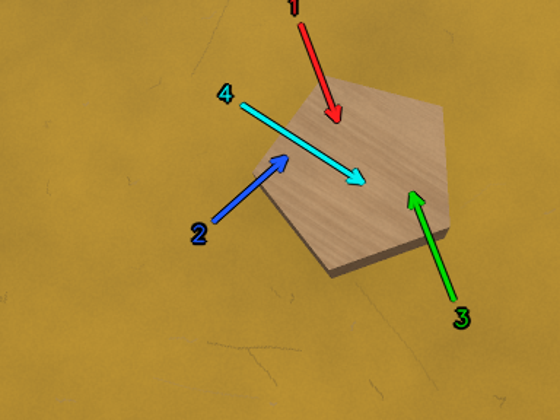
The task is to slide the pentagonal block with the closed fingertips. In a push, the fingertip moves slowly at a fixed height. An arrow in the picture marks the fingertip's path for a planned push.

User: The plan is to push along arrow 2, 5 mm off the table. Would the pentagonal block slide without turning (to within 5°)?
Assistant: No.
